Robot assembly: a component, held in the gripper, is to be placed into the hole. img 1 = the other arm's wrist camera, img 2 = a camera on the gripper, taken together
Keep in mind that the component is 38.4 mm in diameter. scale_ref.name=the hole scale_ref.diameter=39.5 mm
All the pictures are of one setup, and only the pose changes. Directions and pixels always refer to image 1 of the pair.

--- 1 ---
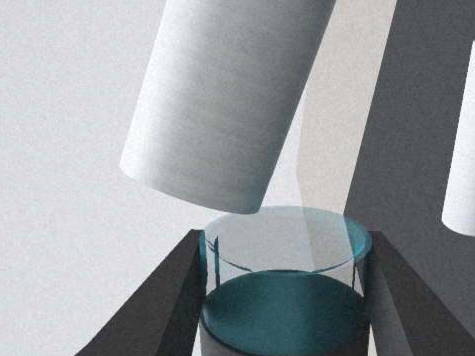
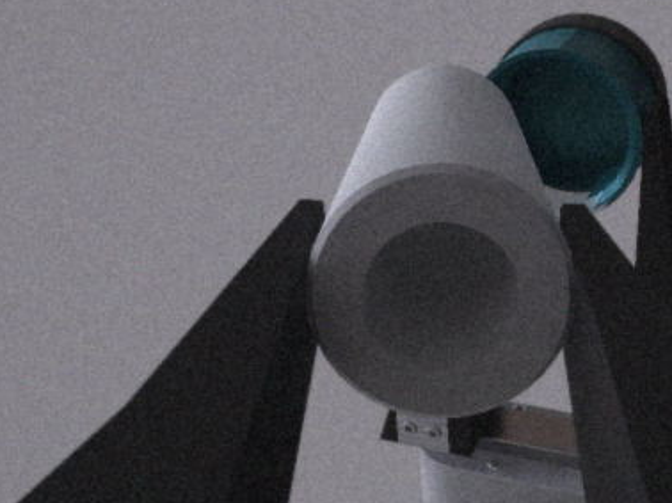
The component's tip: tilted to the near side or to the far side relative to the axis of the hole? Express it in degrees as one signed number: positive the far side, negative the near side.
-7
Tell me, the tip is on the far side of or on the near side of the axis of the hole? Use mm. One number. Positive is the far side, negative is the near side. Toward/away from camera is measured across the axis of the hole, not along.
+3.8
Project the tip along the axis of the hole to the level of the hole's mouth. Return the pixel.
[194, 232]

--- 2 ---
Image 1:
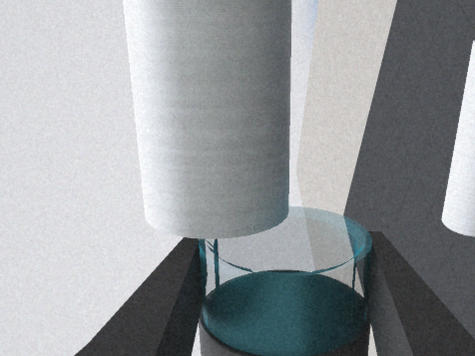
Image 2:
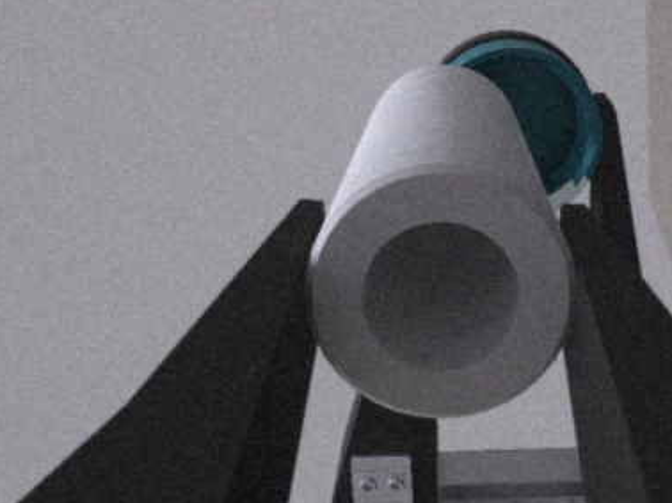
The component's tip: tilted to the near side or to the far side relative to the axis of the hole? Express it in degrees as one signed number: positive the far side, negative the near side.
0
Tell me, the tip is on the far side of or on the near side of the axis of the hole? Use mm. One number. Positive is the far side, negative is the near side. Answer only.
+2.5
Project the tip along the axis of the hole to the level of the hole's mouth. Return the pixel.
[219, 233]

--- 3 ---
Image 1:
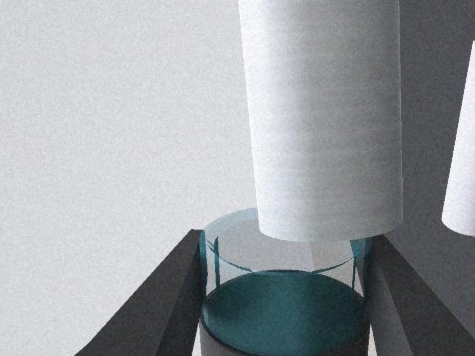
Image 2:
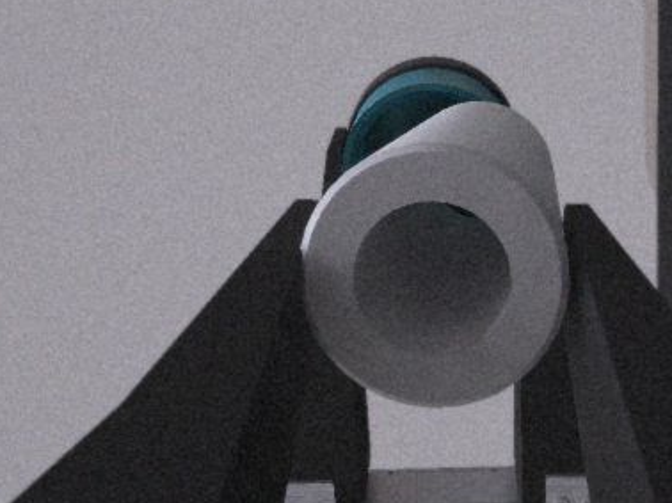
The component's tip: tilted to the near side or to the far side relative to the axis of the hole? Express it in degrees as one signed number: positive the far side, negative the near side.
-8
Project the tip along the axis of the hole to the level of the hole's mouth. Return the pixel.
[329, 236]
